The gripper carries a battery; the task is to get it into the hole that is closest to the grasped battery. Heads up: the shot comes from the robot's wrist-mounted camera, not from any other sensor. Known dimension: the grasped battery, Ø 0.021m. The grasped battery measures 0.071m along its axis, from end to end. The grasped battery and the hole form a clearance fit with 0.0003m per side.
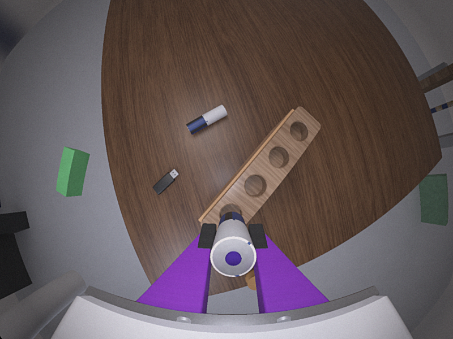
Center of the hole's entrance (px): (231, 215)
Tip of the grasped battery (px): (232, 223)
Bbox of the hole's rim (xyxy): [219, 204, 242, 225]
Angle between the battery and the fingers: 23°
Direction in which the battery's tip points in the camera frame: [0.00, 0.09, 1.00]
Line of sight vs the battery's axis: 13°
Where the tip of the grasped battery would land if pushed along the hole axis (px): (230, 217)
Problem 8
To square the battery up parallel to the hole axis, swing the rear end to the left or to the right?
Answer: Right
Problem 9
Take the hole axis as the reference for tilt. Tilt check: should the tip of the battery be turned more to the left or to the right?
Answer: left
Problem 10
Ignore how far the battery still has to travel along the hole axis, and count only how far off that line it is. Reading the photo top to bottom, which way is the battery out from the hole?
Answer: Toward the bottom
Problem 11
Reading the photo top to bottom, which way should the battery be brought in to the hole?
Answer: Toward the top
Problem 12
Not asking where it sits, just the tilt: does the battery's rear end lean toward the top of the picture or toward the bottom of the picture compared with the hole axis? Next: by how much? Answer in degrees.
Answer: 1° up
